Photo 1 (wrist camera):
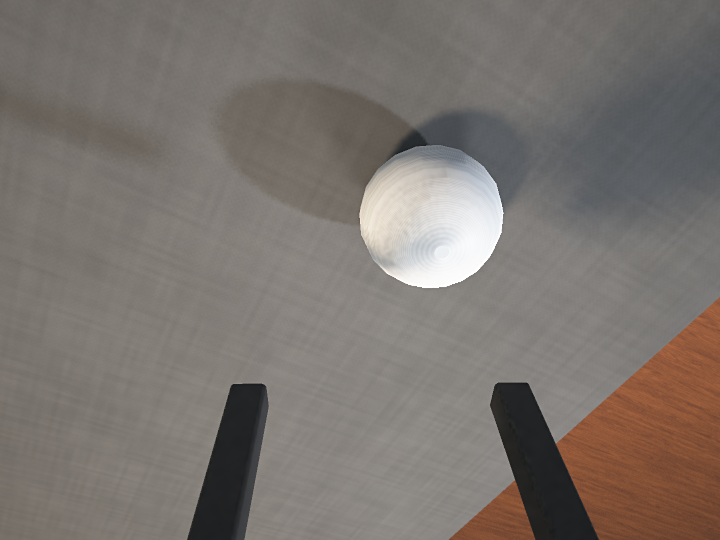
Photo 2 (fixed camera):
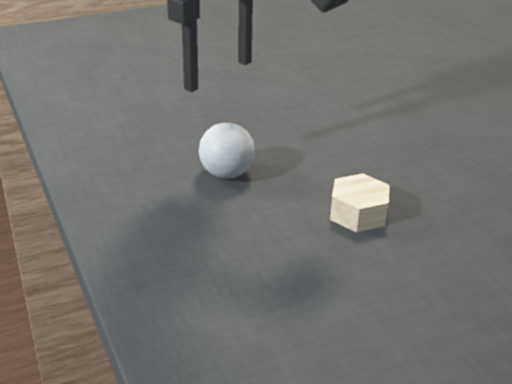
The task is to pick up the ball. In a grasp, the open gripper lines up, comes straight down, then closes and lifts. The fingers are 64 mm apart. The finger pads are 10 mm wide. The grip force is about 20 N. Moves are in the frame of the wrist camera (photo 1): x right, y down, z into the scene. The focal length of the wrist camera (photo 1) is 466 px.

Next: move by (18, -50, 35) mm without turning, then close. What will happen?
It's held firmly, and lifts cleanly.

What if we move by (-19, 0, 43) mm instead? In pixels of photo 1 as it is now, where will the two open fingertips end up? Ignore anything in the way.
(241, 363) and (410, 363)

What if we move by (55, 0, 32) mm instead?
(442, 370) and (620, 369)

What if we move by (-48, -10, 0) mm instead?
(99, 360) and (325, 359)

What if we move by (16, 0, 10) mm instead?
(328, 386) and (535, 385)

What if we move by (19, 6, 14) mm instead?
(337, 402) and (538, 401)

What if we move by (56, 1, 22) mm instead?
(450, 381) and (640, 380)
